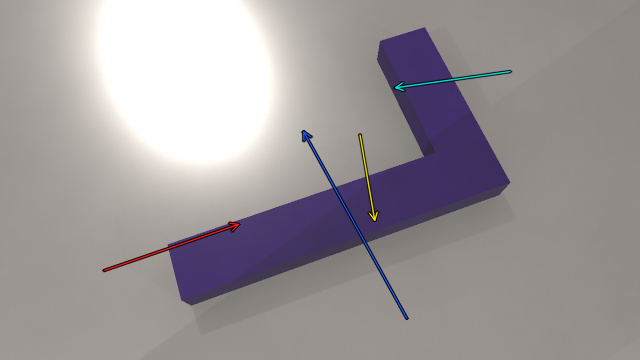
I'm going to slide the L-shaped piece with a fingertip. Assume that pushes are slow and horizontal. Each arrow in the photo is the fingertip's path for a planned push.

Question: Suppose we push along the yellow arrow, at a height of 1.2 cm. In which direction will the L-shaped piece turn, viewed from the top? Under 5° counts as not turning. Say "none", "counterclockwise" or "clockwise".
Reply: none
